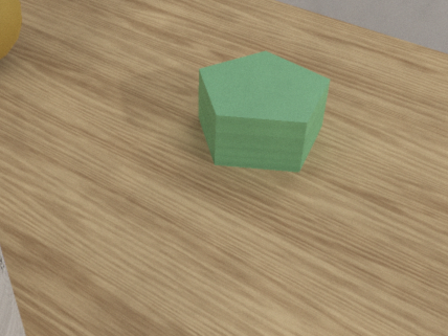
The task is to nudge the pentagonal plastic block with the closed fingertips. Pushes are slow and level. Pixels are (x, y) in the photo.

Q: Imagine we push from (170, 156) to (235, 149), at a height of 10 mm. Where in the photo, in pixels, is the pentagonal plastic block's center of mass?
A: (261, 110)

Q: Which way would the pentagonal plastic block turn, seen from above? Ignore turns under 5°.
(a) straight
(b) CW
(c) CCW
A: c
